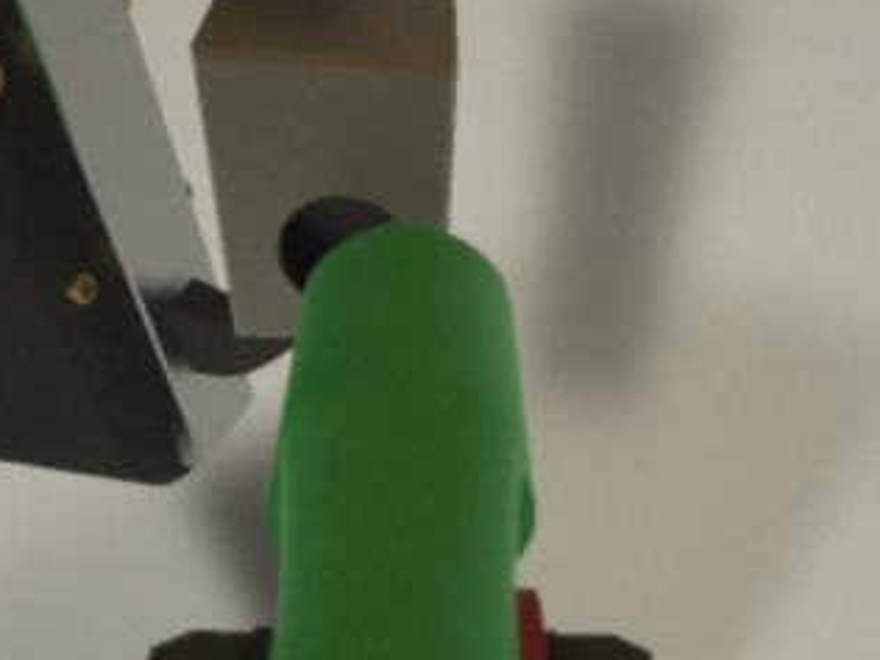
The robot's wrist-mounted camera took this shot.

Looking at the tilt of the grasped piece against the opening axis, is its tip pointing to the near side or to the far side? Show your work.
If it were straight, the grasped piece would be seen about 35° from end-on
It's seen about 33° from end-on
Its back end leans 35 - 33 = 2° to the near side, so its tip points to the far side
Answer: Far side

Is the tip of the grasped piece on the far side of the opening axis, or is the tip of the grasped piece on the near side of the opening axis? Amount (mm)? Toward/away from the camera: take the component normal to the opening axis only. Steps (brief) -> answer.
Tip at [409, 275], opening at [345, 256]
Gap along the axis ≈ 9.5 mm
Pushed straight in, it lands at [410, 235]
Its miss has a component of 28.3 px to the near side
Scale that way ≈ 6.12 px/mm
Offset = 28.3 / 6.12 = 4.6 mm
Answer: Near side, 4.6 mm

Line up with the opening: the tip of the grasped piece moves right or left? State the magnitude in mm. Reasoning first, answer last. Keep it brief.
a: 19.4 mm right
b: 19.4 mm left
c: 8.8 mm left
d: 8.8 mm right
Tip at [409, 275], opening at [345, 256]
Gap along the axis ≈ 9.5 mm
Pushed straight in, it lands at [410, 235]
Its miss has a component of 63.7 px right
Scale that way ≈ 7.25 px/mm
Offset = 63.7 / 7.25 = 8.8 mm
Answer: c
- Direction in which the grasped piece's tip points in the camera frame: [-0.04, -0.68, 0.73]
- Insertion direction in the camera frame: [-0.03, -0.71, 0.70]
